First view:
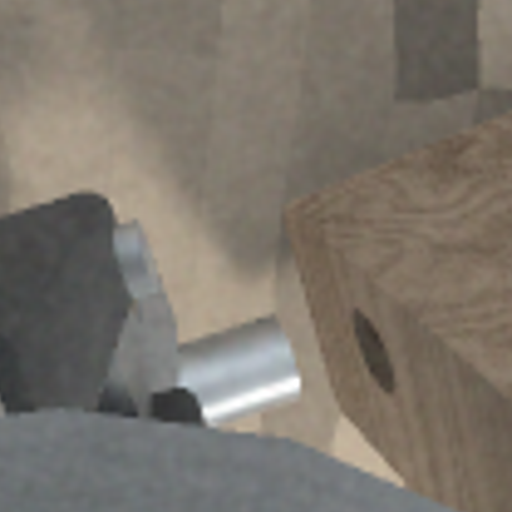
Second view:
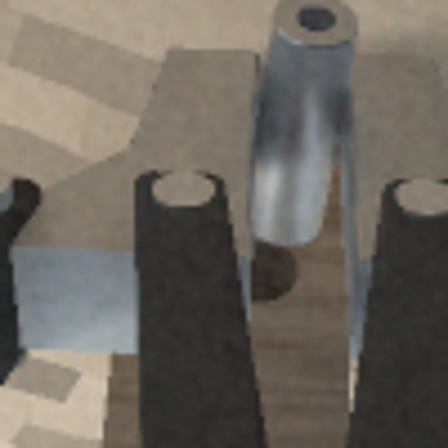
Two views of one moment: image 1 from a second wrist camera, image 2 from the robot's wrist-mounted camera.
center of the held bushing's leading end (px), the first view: (285, 356)
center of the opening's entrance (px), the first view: (373, 352)
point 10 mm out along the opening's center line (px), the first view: (266, 398)
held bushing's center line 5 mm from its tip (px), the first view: (229, 375)
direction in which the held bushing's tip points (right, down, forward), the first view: [0.95, -0.31, 0.05]
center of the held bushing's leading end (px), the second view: (284, 216)
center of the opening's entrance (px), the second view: (259, 270)
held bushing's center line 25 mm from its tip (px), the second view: (315, 19)
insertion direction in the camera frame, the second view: [-0.04, 0.69, 0.72]
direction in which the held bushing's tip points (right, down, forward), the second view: [-0.10, 0.74, 0.67]
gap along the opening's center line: 7.1 mm
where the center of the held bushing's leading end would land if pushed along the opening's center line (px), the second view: (280, 259)
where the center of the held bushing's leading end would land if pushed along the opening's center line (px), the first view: (361, 324)
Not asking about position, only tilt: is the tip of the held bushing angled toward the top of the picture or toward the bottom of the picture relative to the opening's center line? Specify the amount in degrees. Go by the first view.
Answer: down, 5°
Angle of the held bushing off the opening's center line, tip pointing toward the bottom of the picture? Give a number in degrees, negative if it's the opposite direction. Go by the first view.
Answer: 5
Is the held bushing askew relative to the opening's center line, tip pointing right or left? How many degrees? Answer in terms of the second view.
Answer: left, 3°
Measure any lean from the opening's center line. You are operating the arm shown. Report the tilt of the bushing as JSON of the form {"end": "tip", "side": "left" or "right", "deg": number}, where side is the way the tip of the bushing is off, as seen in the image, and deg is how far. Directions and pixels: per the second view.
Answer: {"end": "tip", "side": "left", "deg": 3}
